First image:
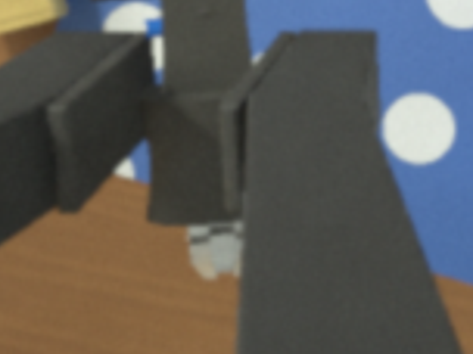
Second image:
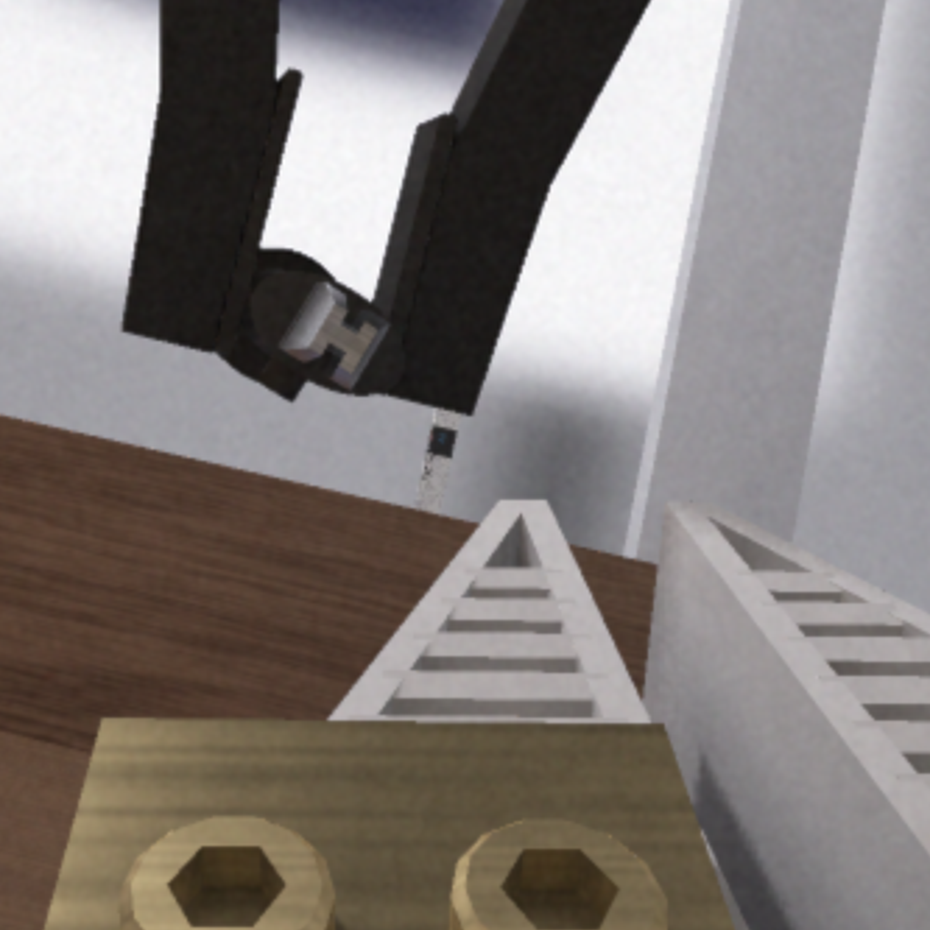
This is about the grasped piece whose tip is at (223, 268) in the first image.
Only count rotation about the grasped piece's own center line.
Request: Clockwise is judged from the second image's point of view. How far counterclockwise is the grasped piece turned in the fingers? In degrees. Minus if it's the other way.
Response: -17.3

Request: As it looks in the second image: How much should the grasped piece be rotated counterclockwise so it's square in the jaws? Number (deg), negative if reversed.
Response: +17.3

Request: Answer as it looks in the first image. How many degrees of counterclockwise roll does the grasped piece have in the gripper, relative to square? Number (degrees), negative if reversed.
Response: +17.3
